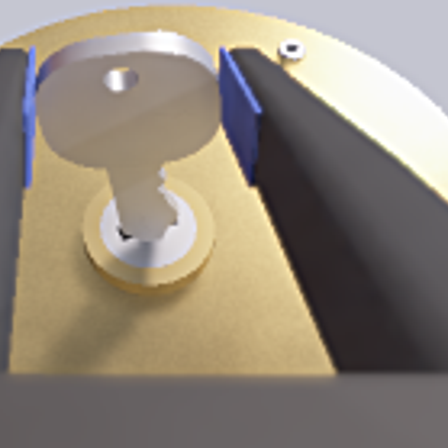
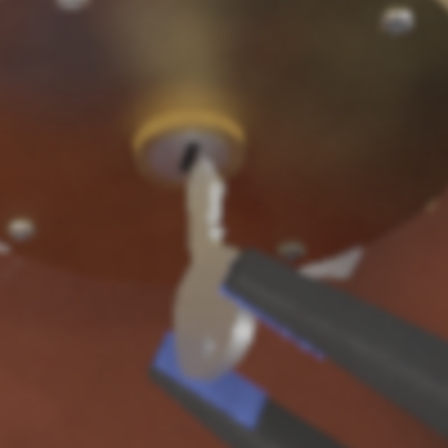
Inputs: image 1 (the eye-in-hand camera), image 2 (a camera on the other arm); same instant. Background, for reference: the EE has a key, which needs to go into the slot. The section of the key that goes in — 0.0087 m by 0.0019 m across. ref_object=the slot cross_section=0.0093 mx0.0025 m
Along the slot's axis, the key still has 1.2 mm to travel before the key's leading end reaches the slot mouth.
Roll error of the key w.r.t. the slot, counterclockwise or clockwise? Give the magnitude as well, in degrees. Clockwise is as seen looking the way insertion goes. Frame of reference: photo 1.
Clockwise, 16.7°
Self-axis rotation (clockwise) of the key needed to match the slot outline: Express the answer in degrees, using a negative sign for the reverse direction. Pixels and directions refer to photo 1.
-16.7
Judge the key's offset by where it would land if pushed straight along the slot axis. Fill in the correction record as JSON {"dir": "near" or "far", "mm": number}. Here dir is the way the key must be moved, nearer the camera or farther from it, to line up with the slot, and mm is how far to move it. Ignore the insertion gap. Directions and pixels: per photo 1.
{"dir": "far", "mm": 2}
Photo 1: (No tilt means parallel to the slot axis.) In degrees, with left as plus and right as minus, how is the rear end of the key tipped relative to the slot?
+5.5°
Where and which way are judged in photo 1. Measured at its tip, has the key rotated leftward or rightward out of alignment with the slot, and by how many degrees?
Rightward, 5.5°
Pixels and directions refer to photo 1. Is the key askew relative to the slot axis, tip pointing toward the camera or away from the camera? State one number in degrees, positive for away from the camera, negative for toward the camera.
+1.8
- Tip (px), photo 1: [152, 234]
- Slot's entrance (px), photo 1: [147, 226]
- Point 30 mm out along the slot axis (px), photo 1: [146, 98]
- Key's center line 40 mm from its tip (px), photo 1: [118, 58]
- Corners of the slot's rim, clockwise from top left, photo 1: [116, 228], [172, 210], [179, 223], [122, 241]
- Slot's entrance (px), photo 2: [189, 157]
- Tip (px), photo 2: [203, 163]
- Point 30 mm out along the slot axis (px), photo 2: [202, 291]
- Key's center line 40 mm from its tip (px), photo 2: [215, 359]
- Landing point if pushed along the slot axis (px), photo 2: [202, 158]
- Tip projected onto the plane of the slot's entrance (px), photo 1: [152, 239]
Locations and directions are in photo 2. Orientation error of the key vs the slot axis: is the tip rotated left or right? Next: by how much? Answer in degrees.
Right, 1.7°
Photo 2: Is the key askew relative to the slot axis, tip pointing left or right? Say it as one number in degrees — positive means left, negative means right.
-1.7
